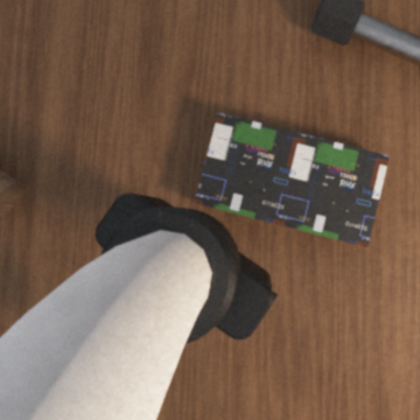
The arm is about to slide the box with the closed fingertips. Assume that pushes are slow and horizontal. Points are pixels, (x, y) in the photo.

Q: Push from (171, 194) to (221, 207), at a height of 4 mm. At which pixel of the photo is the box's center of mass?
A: (290, 180)

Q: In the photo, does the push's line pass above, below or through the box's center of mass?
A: Below it

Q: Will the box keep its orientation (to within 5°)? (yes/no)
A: no
